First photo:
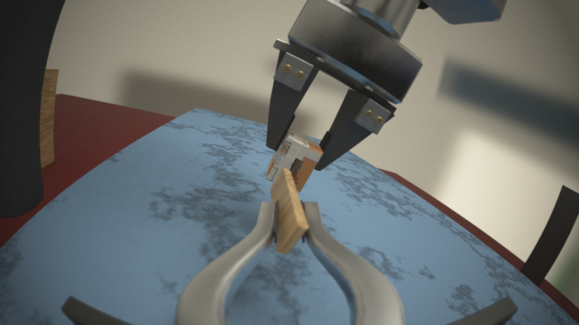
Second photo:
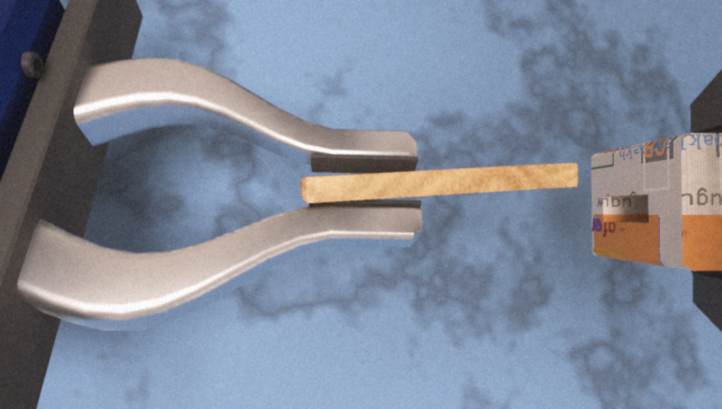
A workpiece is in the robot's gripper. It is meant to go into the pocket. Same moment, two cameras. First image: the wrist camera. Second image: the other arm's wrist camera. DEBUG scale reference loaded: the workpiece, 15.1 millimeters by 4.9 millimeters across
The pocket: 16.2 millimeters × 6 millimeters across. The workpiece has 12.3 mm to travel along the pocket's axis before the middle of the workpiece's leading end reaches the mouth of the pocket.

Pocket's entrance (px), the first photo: (294, 170)
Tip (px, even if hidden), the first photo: (279, 179)
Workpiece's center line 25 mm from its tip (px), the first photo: (283, 199)
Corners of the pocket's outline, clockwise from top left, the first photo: (295, 157), (304, 161), (292, 182), (284, 178)
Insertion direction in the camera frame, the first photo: [-0.03, -0.35, 0.94]
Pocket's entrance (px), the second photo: (624, 209)
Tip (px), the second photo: (560, 174)
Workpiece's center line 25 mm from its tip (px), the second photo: (454, 180)
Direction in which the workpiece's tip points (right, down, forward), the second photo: [0.99, -0.06, 0.16]
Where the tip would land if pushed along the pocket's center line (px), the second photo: (612, 174)
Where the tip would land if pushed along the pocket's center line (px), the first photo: (280, 171)
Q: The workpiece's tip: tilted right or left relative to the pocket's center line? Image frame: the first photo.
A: Left
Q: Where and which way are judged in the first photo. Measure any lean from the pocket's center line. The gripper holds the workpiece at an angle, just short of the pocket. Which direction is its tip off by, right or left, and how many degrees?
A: Left, 5 degrees
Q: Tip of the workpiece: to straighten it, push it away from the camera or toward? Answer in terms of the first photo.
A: Toward
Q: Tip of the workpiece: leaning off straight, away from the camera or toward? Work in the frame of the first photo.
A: Away
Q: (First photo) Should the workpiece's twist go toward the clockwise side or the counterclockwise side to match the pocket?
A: counterclockwise
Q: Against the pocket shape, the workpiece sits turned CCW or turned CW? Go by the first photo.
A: CW
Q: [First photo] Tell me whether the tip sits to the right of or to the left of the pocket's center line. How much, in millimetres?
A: 9 mm left
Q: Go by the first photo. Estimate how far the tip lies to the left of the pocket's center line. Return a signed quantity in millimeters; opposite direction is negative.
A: 9
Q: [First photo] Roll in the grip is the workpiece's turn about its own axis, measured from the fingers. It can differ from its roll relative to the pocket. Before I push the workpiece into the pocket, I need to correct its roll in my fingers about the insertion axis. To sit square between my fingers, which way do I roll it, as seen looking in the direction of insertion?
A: Counterclockwise
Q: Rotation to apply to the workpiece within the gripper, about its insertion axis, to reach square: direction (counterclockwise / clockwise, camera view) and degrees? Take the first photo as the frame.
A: counterclockwise, 32°
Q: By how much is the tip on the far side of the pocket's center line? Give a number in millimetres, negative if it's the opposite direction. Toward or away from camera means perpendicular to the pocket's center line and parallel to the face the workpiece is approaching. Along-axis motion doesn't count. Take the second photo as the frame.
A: 5
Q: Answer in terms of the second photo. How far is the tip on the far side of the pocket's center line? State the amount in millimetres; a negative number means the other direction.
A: 5
